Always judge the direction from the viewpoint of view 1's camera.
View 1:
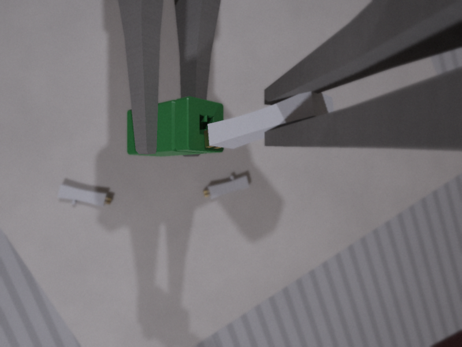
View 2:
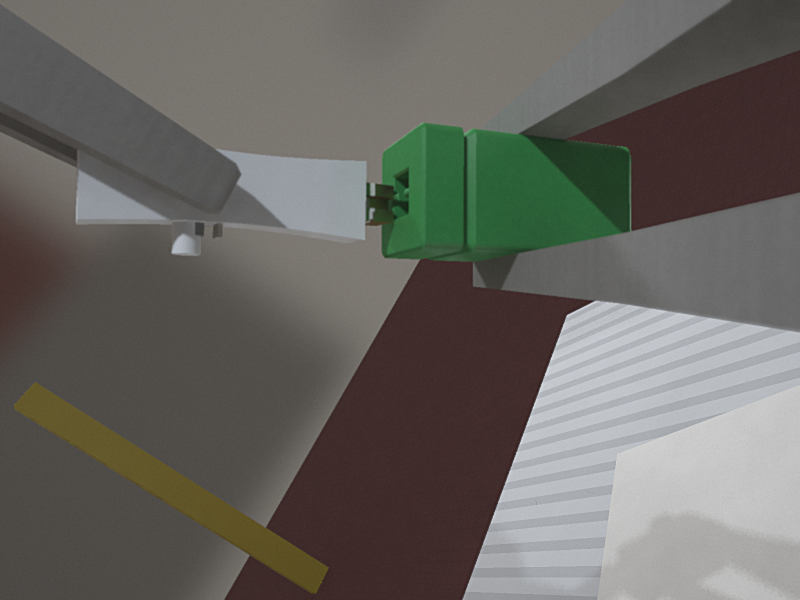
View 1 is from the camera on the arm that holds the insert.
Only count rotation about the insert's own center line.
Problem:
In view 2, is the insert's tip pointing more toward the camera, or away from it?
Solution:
Away
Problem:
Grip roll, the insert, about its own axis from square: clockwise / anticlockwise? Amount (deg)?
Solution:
2° clockwise
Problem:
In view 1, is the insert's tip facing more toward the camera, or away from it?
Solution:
Away
